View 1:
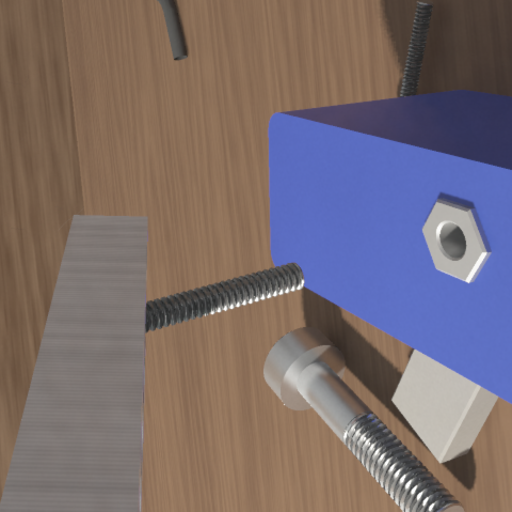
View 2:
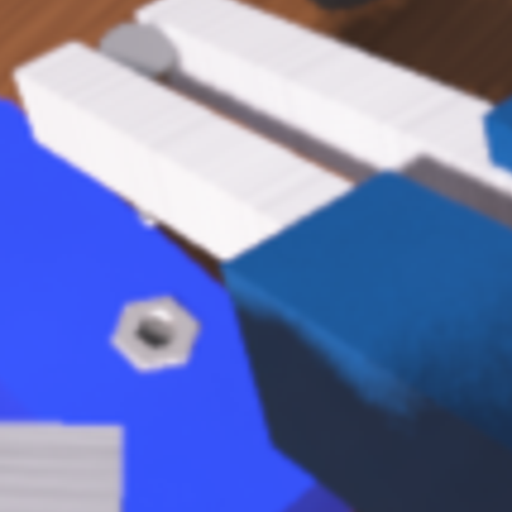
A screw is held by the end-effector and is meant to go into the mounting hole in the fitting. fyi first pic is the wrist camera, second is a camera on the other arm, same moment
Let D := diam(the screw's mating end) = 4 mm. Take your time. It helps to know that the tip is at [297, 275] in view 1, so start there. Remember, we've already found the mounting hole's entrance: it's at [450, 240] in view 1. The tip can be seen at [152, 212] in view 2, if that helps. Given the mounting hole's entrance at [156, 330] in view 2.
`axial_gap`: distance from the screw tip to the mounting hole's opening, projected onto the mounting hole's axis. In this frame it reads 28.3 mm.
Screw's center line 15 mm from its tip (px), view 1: [203, 301]
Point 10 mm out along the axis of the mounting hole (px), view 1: [400, 251]
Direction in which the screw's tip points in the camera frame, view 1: [0.91, -0.15, 0.38]
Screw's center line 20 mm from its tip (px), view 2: [143, 117]
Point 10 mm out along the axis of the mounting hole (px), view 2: [155, 291]
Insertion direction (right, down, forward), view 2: [0.02, 0.65, 0.76]
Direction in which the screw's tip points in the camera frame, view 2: [0.07, 0.63, 0.77]
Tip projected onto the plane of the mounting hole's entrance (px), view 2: [154, 330]
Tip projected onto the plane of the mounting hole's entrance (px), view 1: [450, 241]
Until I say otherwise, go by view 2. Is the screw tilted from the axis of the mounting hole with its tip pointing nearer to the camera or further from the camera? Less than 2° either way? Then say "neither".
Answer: neither
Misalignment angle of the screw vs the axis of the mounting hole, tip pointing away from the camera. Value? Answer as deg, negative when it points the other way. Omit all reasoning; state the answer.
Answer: 1.4
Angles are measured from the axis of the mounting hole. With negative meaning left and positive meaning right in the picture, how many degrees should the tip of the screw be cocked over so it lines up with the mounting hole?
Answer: -2.8°
